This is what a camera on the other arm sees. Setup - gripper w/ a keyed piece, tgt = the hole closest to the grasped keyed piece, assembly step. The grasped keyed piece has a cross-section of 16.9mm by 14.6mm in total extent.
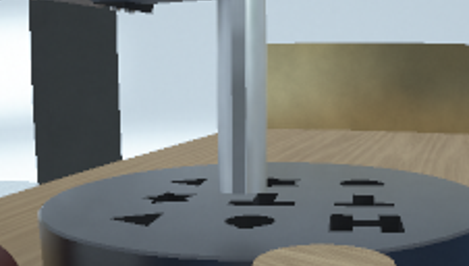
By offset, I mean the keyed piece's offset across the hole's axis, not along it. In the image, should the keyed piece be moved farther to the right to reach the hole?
Yes
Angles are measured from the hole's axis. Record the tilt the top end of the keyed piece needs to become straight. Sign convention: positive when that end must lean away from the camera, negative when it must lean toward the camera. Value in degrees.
-4°
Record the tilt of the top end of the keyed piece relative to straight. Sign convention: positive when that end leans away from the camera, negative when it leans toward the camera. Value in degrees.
4°
